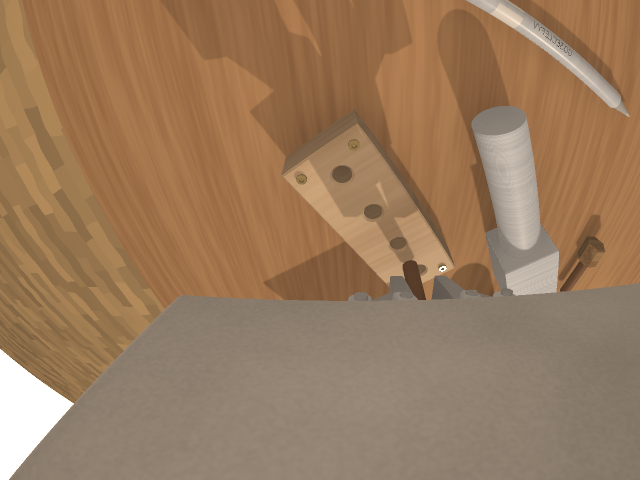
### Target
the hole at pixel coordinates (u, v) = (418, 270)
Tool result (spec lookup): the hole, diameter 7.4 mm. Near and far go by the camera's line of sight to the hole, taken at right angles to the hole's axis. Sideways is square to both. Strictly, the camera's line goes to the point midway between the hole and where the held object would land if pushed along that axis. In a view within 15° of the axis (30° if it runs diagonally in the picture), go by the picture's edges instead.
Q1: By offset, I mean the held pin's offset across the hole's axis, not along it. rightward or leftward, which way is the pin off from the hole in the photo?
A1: leftward

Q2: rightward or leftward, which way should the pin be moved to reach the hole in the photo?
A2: rightward

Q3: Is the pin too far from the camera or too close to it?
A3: Too close to the camera, by 7.9 mm.

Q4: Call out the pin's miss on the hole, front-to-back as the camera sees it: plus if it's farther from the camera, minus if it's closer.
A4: -7.9 mm
